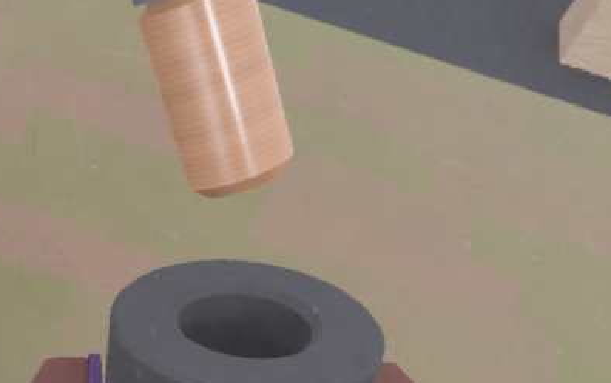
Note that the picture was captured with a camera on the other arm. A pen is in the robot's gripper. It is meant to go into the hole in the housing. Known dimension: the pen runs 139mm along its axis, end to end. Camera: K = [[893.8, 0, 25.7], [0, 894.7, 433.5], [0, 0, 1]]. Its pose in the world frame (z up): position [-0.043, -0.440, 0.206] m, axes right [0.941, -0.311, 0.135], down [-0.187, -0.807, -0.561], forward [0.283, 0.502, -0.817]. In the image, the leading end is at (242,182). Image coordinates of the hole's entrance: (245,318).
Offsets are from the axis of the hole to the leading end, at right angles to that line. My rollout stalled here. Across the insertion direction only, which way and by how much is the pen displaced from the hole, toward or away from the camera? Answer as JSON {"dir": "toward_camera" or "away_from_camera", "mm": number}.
{"dir": "toward_camera", "mm": 0.7}

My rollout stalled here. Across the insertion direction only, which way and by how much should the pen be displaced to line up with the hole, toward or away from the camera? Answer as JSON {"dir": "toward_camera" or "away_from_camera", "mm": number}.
{"dir": "away_from_camera", "mm": 0.7}

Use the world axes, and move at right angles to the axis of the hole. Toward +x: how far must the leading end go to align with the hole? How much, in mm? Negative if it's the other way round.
2.0

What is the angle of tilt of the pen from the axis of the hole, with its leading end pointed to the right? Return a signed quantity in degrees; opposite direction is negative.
24

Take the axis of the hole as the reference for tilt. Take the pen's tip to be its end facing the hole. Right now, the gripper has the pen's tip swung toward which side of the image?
Right

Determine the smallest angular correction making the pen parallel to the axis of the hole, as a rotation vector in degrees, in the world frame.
[19, 15, -5]

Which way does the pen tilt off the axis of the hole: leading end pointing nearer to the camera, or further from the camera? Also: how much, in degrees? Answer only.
Nearer, 7 degrees

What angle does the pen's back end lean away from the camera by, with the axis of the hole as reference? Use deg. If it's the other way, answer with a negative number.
7

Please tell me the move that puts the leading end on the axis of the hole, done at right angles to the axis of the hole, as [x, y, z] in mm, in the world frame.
[2.0, -0.5, 0.2]

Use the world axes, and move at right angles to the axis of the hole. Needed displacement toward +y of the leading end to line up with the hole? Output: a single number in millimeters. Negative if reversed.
-0.5

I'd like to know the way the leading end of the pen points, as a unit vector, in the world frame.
[0.28, -0.60, -0.75]

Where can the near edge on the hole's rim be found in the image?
(240,352)

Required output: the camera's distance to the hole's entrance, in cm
7.5 cm

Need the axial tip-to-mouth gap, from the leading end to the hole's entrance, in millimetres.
11.5 mm

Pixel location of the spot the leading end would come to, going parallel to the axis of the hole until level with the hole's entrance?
(220,318)

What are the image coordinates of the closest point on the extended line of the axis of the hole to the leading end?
(270,182)
